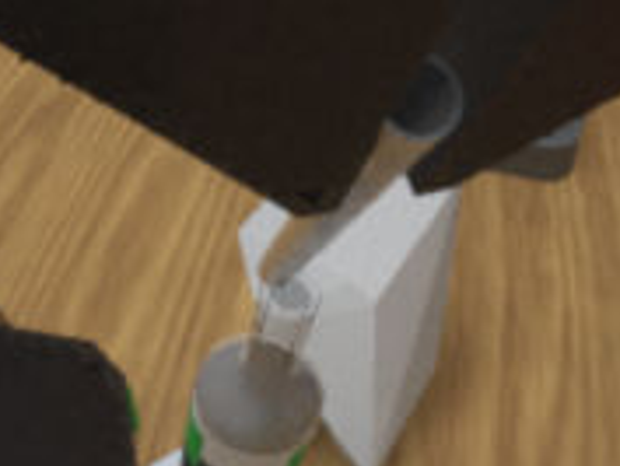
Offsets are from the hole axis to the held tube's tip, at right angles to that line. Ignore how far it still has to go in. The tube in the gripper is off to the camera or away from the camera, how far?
To the camera, 4 mm.

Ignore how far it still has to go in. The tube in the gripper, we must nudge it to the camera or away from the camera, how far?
Away from the camera, 4 mm.

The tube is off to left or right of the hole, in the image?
Left

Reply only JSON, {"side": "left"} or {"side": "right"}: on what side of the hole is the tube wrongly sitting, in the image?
{"side": "left"}

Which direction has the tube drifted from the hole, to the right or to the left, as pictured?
It has drifted to the left.

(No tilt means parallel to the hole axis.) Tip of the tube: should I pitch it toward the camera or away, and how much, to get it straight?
Toward, 28°

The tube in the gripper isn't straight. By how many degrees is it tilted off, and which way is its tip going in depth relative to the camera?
28°, tip away from the camera
